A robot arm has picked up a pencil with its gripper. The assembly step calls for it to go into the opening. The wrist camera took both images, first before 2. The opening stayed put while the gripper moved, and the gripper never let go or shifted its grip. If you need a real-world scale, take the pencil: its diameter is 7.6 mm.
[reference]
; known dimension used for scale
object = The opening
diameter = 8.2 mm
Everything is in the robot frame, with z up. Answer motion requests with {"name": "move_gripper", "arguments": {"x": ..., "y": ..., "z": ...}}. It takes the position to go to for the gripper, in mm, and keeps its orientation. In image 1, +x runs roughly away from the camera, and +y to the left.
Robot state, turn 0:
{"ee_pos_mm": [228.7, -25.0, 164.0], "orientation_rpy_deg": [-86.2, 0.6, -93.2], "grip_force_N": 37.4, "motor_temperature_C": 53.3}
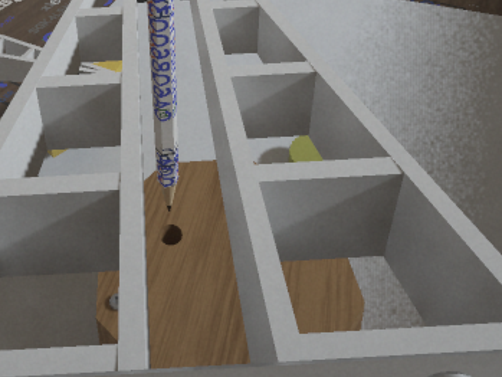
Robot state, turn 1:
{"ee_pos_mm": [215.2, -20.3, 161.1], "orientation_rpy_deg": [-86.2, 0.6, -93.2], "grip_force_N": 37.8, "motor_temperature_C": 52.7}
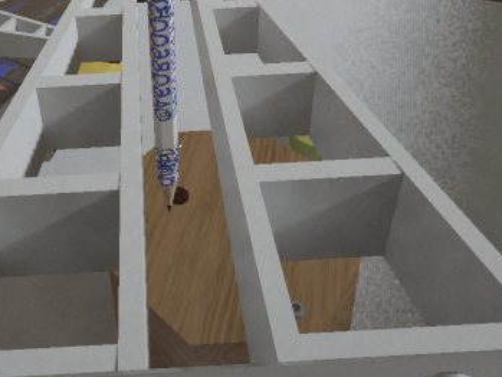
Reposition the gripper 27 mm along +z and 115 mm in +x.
{"name": "move_gripper", "arguments": {"x": 330.2, "y": -20.3, "z": 188.1}}

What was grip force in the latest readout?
37.8 N

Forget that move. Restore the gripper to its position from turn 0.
{"name": "move_gripper", "arguments": {"x": 228.7, "y": -25.0, "z": 164.0}}
